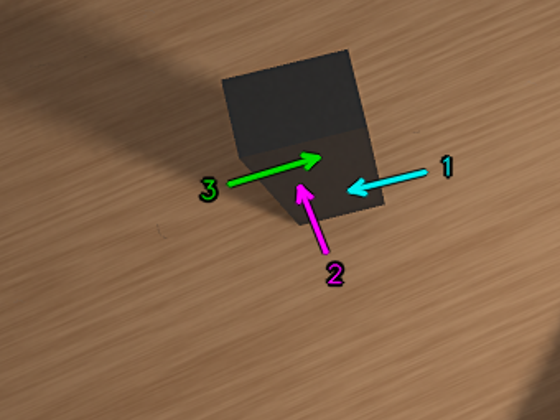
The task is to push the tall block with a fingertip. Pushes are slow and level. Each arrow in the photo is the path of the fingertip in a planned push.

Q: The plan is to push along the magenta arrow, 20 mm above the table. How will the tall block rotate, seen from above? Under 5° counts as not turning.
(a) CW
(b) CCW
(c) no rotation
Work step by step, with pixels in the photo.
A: The push goes from [325, 252] to [300, 187].
In the photo, it goes mostly up.
The center of mass is at [319, 154]. Projected to the push's height, it's at [329, 175].
The push's line passes left of the center of mass.
Pushing up, left of the center of mass, turns it clockwise.
Answer: a
